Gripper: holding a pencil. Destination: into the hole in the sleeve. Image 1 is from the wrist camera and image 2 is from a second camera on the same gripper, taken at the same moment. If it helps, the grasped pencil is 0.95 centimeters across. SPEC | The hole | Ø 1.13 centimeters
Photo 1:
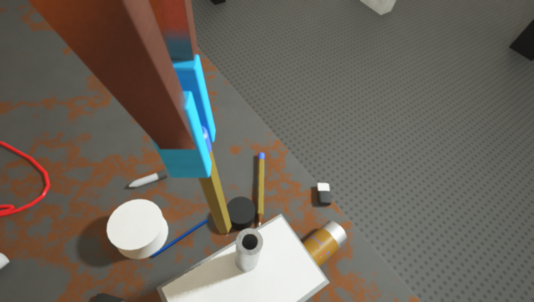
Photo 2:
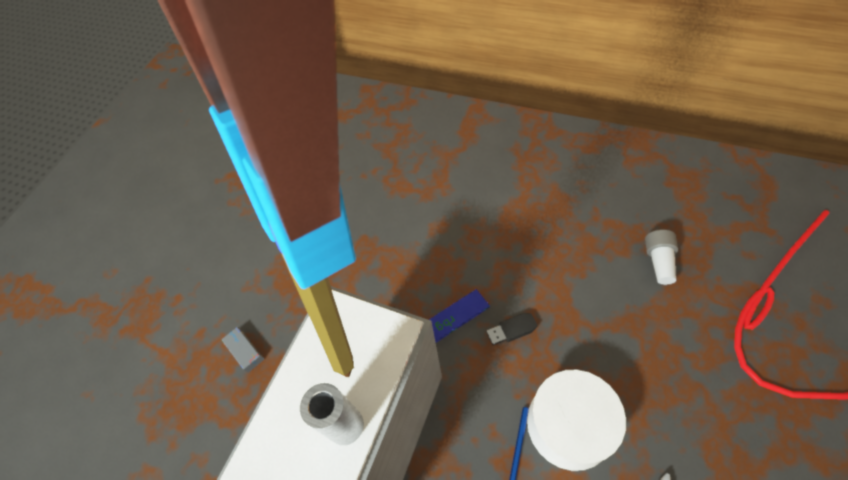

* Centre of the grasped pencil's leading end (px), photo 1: [226, 235]
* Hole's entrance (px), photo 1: [249, 241]
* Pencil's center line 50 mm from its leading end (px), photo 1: [216, 203]
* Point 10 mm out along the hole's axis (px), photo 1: [250, 236]
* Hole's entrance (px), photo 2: [321, 405]
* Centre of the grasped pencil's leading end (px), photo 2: [348, 377]
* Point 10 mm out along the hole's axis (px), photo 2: [315, 399]
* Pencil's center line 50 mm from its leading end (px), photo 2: [329, 327]
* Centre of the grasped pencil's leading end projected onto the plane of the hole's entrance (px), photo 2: [353, 383]
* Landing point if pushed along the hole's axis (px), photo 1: [226, 240]
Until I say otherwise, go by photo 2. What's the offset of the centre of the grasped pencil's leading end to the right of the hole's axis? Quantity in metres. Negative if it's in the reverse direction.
0.0134
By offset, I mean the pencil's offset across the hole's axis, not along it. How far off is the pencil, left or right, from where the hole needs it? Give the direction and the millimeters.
13.4 mm right
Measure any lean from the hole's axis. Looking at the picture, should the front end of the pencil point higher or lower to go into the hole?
higher
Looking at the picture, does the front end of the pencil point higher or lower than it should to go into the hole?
lower
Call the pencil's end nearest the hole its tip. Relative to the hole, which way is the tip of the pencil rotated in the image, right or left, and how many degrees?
Left, 5 degrees
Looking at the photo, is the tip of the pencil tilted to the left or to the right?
To the left.
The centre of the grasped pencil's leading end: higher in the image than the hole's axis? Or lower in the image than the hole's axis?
Higher
